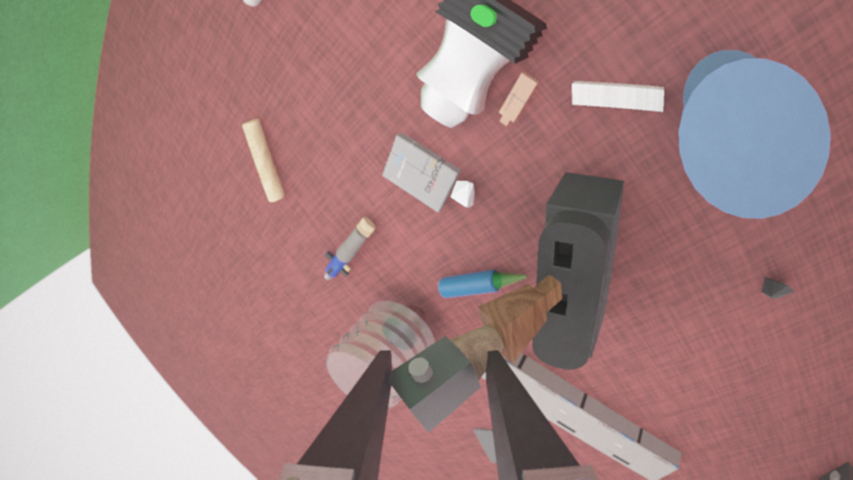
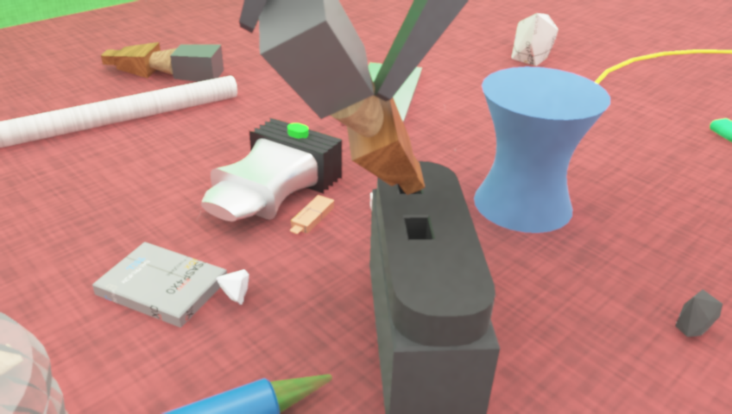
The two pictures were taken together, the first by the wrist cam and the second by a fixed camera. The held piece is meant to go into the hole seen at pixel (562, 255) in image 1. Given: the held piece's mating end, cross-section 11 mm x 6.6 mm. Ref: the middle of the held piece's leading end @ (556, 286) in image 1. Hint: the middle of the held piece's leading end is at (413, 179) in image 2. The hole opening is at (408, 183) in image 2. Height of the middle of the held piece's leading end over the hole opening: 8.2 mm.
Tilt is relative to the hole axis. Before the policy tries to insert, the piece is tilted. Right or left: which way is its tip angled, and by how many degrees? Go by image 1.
Right, 23 degrees
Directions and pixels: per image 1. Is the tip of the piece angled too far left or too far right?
Too far right
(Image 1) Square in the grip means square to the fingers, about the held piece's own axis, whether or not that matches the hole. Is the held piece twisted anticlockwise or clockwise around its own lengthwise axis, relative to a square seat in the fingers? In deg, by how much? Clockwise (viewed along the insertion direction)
anticlockwise, 25°
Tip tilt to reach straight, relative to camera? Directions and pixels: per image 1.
26° away from the camera.
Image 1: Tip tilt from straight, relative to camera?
26° toward the camera.
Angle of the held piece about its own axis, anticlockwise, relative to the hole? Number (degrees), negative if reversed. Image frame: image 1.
-1
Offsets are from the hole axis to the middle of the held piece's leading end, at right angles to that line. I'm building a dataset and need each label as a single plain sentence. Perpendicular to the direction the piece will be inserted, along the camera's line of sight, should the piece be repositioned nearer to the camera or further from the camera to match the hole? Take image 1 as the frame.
It should be repositioned nearer to the camera.
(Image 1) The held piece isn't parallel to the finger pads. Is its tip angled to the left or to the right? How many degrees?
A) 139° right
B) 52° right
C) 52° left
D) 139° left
B
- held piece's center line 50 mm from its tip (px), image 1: (464, 361)
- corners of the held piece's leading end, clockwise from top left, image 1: (550, 274), (560, 282), (562, 297), (551, 290)
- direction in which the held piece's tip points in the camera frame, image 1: [0.79, -0.56, 0.24]
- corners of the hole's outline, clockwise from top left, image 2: (395, 174), (417, 174), (422, 193), (399, 193)
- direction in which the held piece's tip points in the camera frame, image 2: [0.45, 0.51, 0.73]
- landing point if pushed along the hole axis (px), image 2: (412, 199)
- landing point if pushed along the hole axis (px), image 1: (560, 275)
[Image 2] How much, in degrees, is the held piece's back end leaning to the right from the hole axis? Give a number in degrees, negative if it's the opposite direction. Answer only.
-26
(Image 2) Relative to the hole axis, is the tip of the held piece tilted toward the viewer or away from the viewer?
away
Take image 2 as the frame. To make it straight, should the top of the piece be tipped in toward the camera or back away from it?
It should be tipped 23 degrees back away from the camera.
